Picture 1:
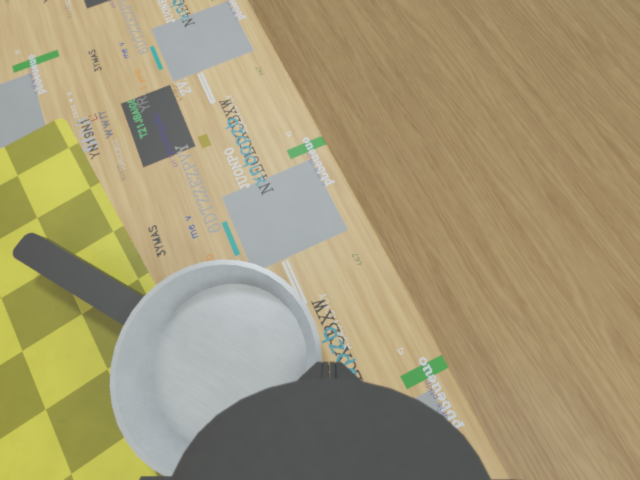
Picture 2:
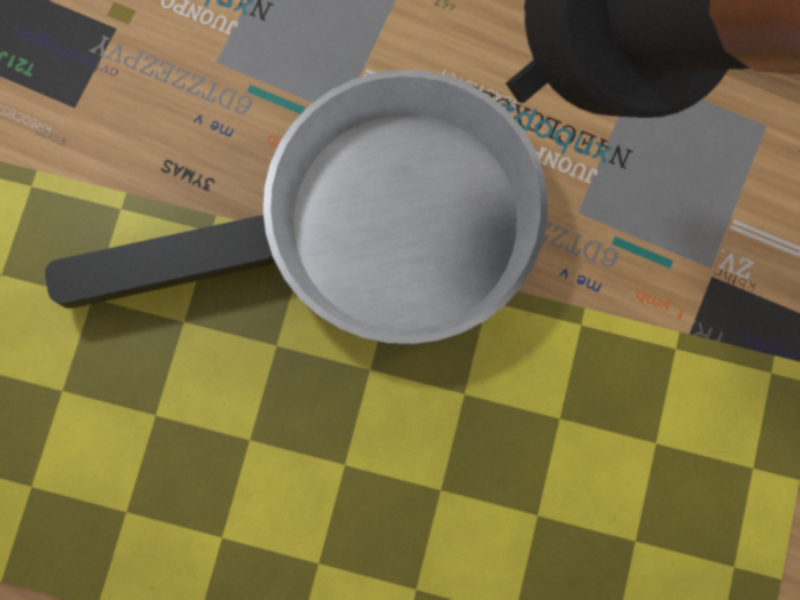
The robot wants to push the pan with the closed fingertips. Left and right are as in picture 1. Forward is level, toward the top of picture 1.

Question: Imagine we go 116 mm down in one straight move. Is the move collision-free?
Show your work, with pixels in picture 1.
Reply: Path of the gripper's tip: (329, 371) to (328, 361)
Height above the table: 130 mm to 14 mm
After 95 mm, a finger hits the pan at (320, 369).
Answer: No.
